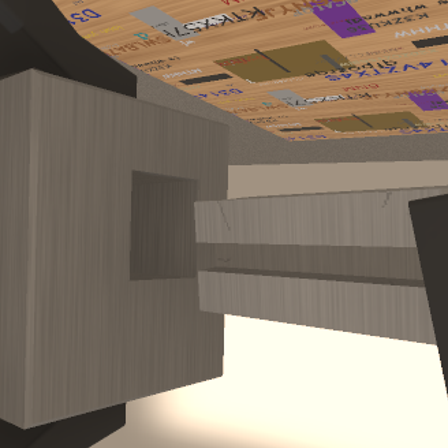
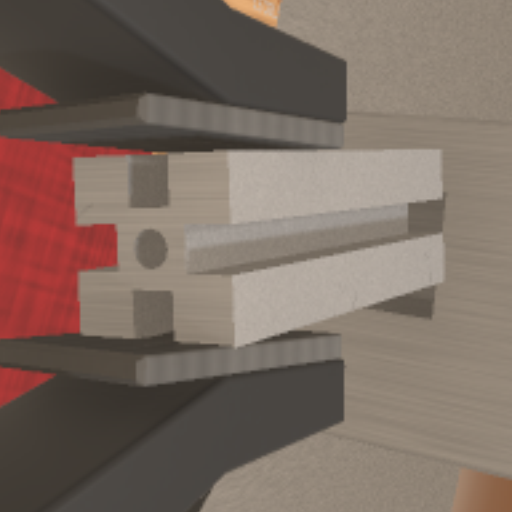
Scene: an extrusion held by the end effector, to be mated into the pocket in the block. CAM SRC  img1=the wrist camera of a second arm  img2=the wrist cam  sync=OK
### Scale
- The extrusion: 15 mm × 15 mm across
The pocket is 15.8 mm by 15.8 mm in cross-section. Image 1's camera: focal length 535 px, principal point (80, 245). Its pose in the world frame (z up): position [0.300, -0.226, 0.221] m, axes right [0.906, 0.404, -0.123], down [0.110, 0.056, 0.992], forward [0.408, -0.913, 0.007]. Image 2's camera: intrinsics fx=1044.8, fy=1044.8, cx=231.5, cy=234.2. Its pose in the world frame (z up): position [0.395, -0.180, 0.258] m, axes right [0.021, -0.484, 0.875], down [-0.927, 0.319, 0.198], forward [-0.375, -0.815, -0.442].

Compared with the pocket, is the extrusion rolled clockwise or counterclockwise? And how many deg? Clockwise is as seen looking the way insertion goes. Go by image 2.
7 degrees counterclockwise

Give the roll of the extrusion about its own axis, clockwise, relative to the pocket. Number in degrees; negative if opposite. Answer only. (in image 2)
-7

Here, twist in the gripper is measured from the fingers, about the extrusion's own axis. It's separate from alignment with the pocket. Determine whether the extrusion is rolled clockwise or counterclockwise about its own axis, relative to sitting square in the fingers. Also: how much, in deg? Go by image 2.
0 degrees

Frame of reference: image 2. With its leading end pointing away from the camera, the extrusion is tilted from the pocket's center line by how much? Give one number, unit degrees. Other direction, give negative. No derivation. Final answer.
0

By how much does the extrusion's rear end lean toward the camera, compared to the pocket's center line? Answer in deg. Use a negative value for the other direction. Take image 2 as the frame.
0

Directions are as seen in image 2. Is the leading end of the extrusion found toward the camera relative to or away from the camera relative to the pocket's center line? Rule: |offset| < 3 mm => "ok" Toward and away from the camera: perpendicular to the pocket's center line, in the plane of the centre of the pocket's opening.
toward

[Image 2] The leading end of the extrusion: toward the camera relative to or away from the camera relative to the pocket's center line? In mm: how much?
3.9 mm toward

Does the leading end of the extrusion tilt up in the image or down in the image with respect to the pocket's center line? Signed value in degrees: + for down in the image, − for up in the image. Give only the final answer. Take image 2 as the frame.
-3

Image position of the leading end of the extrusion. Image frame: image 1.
(230, 250)

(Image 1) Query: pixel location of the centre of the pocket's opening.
(166, 227)

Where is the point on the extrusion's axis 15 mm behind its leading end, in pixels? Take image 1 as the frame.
(332, 253)

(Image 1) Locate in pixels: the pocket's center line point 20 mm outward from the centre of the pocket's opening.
(292, 226)

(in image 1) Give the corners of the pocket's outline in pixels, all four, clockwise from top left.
(131, 169), (198, 179), (196, 277), (129, 280)

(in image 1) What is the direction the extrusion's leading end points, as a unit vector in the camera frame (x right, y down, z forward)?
[-0.62, -0.02, 0.78]

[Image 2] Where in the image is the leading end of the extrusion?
(381, 216)

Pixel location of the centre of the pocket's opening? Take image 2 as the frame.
(379, 247)

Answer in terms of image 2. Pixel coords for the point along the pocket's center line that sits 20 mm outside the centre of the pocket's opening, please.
(308, 251)

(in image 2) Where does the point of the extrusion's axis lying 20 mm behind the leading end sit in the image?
(303, 227)

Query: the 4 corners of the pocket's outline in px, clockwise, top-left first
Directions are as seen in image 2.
(329, 179), (446, 191), (432, 319), (317, 299)

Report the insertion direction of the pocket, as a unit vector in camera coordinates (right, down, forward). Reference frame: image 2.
[0.51, -0.01, 0.86]

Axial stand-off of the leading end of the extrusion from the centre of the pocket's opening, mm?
8.5 mm

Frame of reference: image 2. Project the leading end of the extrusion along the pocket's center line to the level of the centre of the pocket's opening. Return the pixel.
(407, 216)

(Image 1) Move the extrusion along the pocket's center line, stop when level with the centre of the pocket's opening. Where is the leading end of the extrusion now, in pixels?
(183, 248)

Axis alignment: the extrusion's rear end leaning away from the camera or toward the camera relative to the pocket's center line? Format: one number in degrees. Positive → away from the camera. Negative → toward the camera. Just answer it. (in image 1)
-3
